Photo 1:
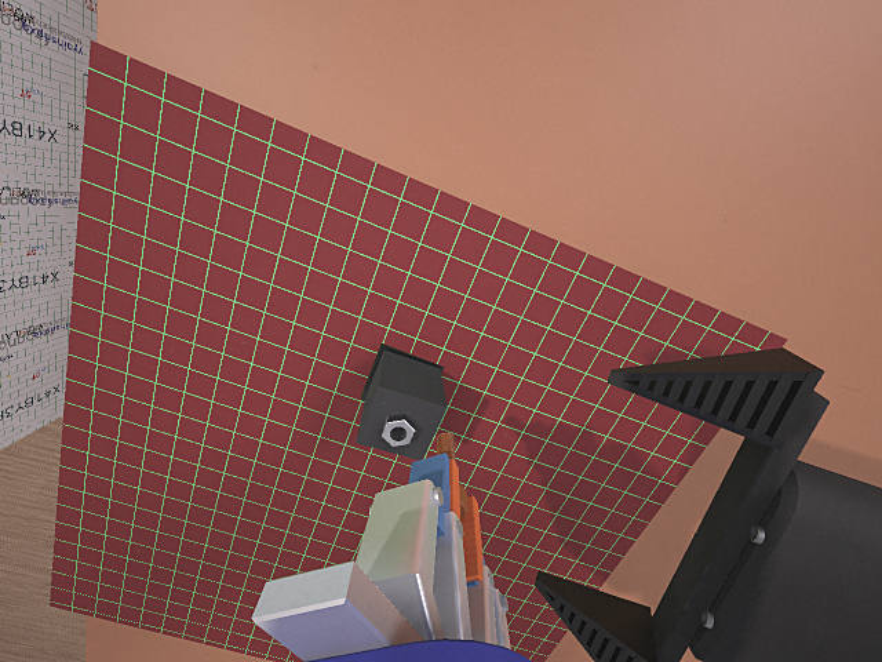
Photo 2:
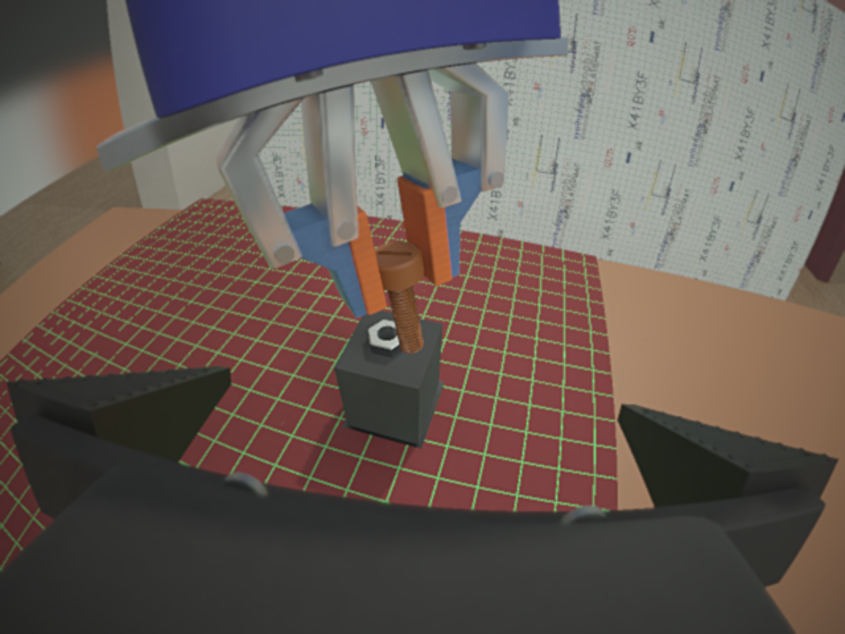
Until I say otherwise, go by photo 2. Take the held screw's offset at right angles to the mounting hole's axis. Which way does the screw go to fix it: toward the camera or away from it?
Away from the camera, 21 mm.
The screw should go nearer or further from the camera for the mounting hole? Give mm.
Further, 21 mm.
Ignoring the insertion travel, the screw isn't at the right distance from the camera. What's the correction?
Move it farther from the camera.
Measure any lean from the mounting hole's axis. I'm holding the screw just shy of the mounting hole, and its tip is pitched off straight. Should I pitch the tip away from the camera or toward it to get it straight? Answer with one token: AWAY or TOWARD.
AWAY
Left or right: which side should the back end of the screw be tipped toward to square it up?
Right
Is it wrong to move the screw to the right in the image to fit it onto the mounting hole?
Yes
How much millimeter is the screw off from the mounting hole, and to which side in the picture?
8 mm to the right
